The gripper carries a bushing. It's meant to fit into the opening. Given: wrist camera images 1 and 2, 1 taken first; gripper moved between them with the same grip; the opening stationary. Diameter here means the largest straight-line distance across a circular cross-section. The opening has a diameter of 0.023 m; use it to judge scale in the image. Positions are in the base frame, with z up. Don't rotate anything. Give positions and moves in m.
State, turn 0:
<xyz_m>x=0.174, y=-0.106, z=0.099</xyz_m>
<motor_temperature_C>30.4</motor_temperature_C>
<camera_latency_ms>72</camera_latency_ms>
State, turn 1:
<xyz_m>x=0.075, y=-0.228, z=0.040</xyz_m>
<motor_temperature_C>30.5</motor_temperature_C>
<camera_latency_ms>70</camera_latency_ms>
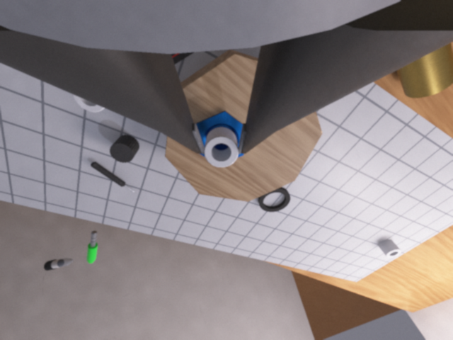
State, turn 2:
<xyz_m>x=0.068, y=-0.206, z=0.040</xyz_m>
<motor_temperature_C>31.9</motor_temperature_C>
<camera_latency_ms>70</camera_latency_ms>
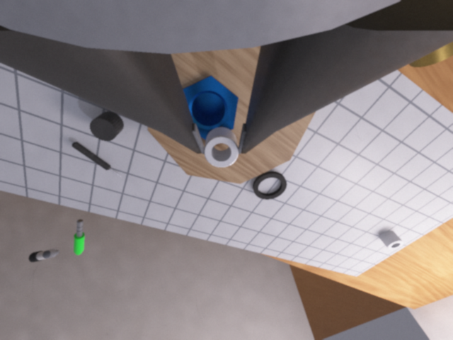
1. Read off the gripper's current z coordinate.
0.040 m

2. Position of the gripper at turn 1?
x=0.075, y=-0.228, z=0.040
